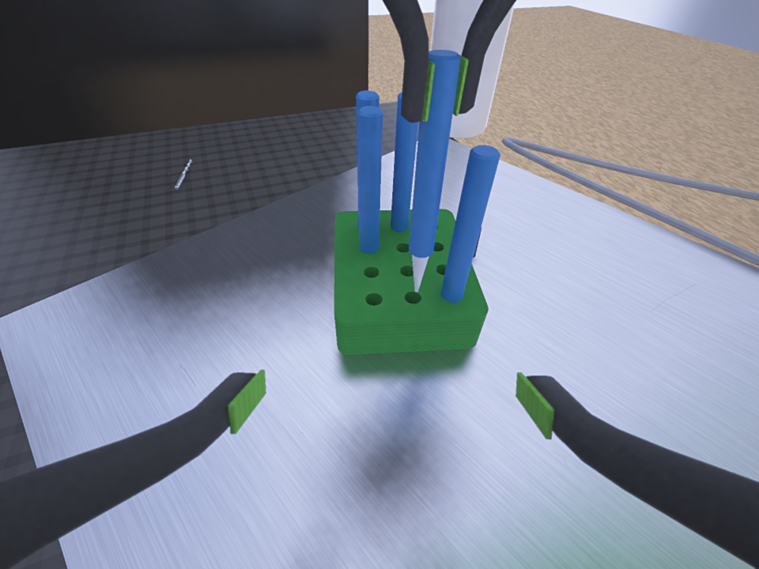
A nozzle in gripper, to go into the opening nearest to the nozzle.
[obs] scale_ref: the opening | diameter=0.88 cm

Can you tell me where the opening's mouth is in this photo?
[412, 297]
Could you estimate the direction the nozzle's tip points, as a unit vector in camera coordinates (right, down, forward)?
[-0.01, 0.73, 0.68]
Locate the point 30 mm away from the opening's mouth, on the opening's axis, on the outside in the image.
[418, 253]
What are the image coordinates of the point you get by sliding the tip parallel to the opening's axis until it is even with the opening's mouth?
[415, 299]
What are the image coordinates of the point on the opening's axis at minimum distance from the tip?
[414, 289]
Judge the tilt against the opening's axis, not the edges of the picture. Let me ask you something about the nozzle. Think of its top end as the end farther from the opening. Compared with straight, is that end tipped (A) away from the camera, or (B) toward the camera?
A
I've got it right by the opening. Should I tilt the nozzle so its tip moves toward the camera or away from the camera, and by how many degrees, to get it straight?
Tip away from the camera, 2°
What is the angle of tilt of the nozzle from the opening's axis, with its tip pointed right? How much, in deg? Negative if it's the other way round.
1
